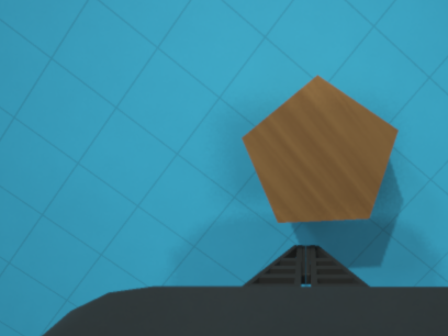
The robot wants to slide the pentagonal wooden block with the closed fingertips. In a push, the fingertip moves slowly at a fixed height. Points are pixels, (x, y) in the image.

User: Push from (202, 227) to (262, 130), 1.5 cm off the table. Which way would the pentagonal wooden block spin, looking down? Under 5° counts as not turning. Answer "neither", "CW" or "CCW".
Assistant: CW

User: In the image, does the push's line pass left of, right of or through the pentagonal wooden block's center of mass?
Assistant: Left of it

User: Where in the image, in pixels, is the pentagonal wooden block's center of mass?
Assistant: (319, 152)

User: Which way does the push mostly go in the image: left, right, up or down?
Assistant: up
